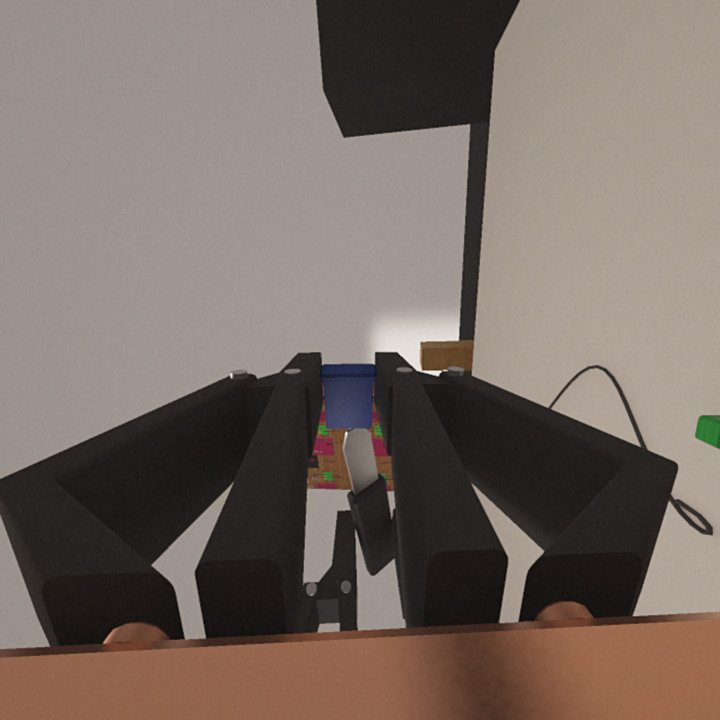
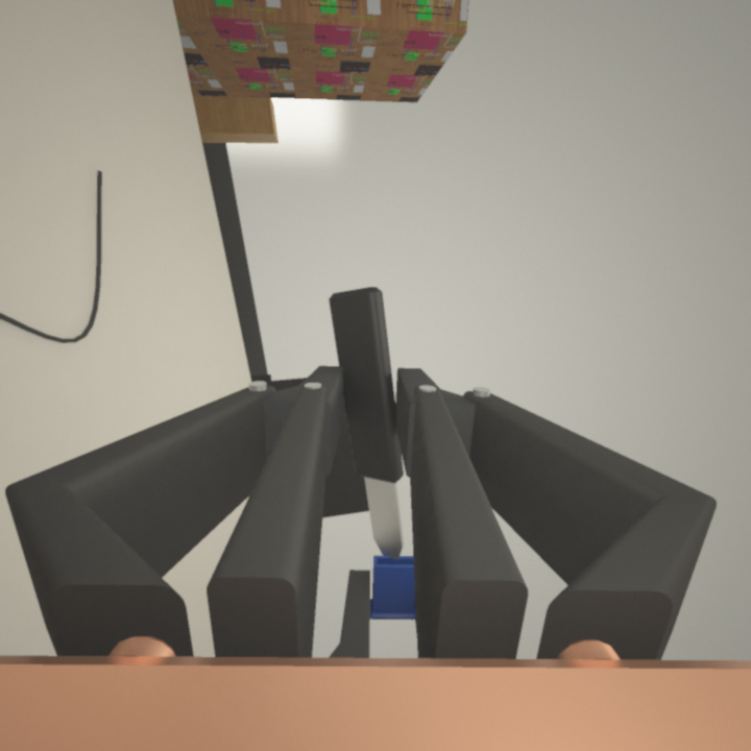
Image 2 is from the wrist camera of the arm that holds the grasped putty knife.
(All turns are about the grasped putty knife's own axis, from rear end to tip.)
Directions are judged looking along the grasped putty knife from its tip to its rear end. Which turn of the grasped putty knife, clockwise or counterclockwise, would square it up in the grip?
clockwise
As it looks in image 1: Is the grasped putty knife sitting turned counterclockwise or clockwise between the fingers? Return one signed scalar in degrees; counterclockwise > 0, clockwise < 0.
32
